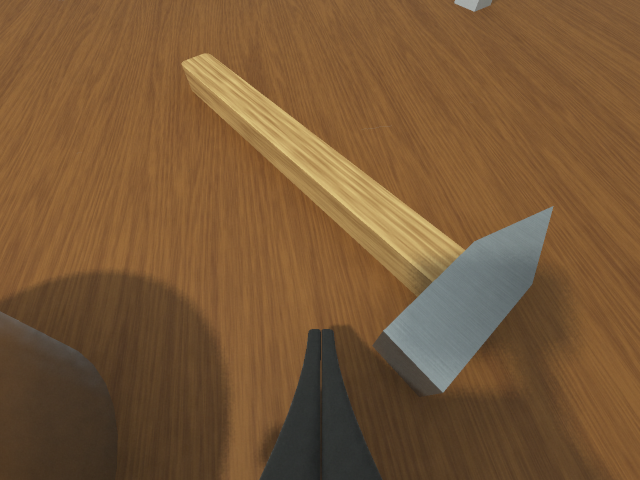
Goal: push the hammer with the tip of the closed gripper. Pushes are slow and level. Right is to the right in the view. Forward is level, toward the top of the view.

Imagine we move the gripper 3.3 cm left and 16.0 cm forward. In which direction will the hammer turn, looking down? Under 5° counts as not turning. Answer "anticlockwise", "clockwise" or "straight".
clockwise

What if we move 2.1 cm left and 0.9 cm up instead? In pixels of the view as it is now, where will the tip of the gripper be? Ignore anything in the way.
[265, 328]
